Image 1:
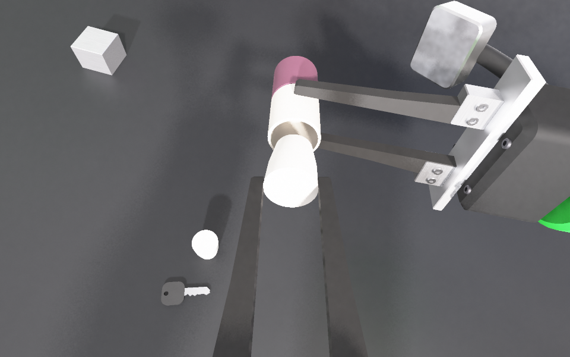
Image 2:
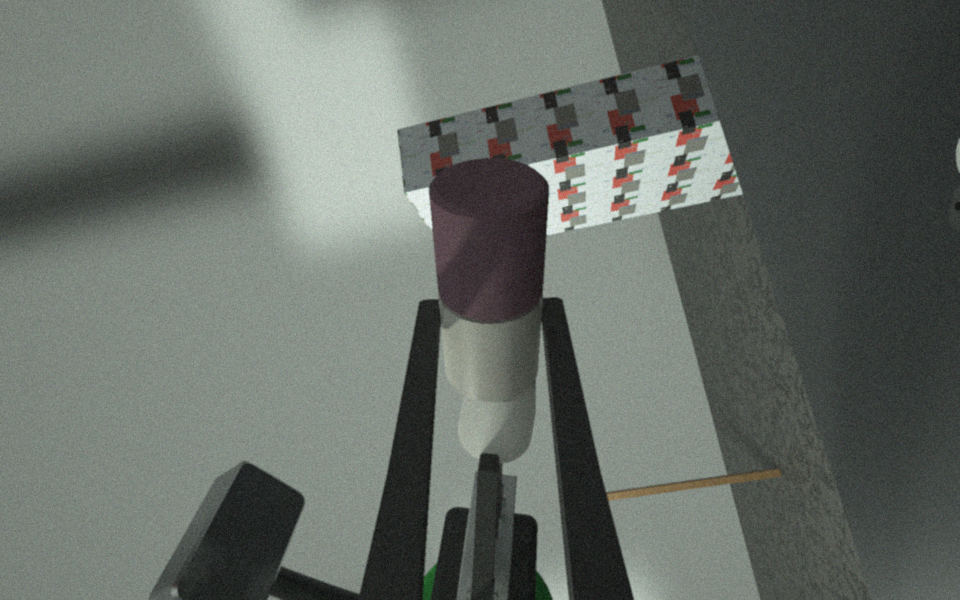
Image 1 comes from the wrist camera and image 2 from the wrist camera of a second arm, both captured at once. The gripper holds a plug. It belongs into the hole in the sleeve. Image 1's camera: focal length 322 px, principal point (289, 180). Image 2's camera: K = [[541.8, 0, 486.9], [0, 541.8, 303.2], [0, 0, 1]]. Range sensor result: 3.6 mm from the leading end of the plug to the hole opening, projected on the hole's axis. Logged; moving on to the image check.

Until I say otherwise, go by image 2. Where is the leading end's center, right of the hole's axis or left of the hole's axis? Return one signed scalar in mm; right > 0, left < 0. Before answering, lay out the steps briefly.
Leading end at (504, 376), hole at (491, 366)
Gap along the axis ≈ 3.6 mm
Pushed straight in, it lands at (504, 367)
Its miss has a component of 12.5 px right
Scale that way ≈ 3.5 px/mm
Offset = 12.5 / 3.5 = 3.6 mm
=> 3.6
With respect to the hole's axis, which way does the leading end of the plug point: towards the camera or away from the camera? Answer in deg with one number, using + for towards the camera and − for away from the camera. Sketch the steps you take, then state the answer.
Leading end at (504, 376)
20 mm back along its center line: (497, 416)
If it were straight, that would be at (504, 419)
The difference has a component of 2.3 px away from the camera
At about 2.56 px/mm, that's 2.3 / 2.56 = 0.9 mm
Its rear end leans asin(0.9 / 20) = 3° that way, so its leading end points towards the camera
=> 3
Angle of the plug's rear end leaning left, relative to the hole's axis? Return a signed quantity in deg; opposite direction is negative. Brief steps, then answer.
Leading end at (504, 376)
20 mm back along its center line: (497, 416)
If it were straight, that would be at (504, 419)
The difference has a component of 6.8 px left
At about 3.18 px/mm, that's 6.8 / 3.18 = 2.1 mm
Its rear end leans asin(2.1 / 20) = 6° that way, so its leading end points right
=> 6
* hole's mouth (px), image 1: (294, 139)
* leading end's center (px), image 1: (293, 149)
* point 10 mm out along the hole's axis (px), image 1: (293, 153)
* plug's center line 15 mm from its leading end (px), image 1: (292, 169)
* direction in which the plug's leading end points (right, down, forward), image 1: [0.06, -0.68, 0.73]
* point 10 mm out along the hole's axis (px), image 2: (492, 390)
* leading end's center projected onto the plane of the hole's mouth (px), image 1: (293, 144)
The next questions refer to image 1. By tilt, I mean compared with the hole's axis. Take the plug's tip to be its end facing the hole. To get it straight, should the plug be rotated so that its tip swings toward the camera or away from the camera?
Toward the camera
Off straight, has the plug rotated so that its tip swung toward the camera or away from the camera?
Away from the camera
